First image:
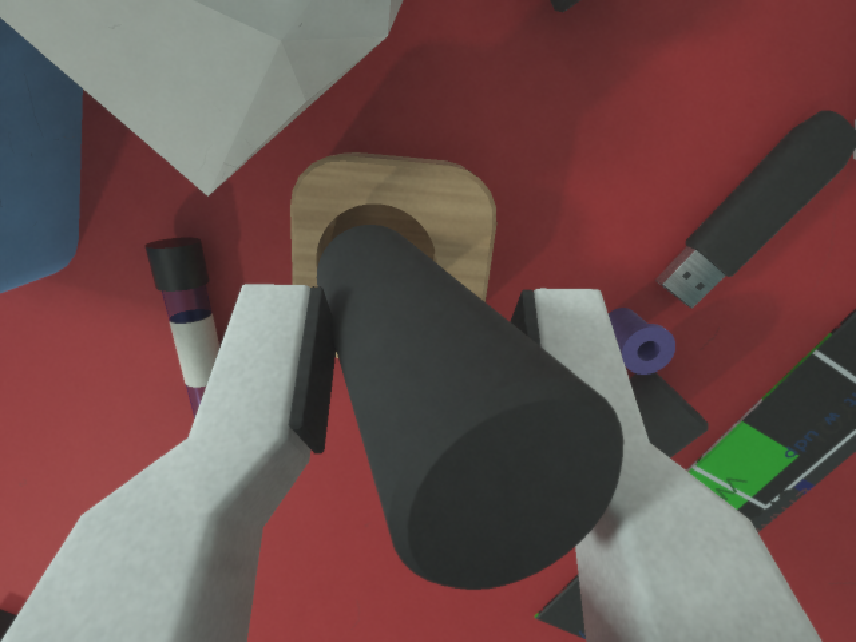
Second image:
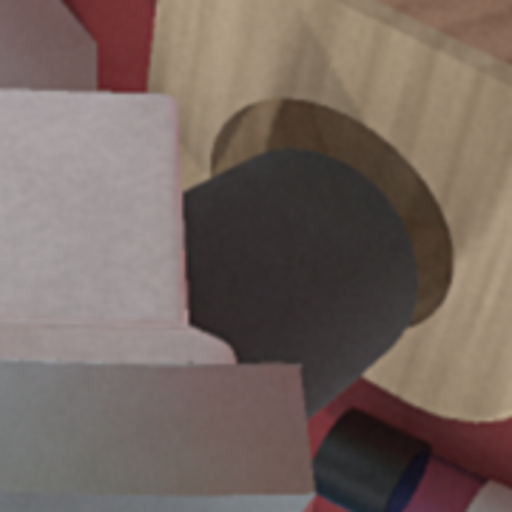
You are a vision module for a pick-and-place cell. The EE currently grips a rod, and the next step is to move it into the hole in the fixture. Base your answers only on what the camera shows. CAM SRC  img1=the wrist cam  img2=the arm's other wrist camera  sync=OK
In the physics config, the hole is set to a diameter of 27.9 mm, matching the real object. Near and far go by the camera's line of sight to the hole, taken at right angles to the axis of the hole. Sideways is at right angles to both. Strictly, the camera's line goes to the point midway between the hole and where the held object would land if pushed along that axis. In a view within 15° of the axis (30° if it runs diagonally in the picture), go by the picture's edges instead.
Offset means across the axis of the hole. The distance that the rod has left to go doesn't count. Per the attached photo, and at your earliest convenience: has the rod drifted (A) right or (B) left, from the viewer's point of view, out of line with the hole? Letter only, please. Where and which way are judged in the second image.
A
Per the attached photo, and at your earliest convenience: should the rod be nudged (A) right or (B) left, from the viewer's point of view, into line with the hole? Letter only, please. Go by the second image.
B
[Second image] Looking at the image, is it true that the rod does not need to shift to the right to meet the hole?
Yes
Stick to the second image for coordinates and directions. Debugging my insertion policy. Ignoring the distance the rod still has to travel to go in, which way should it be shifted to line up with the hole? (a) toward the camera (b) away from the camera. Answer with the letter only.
a
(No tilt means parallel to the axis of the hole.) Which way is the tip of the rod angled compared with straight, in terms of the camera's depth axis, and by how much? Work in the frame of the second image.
Away from the camera, 16°
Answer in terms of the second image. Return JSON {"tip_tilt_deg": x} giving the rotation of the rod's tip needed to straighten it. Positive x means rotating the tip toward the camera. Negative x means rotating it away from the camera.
{"tip_tilt_deg": 16}
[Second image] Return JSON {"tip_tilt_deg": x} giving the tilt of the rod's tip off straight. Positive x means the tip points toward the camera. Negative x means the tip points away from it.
{"tip_tilt_deg": -16}
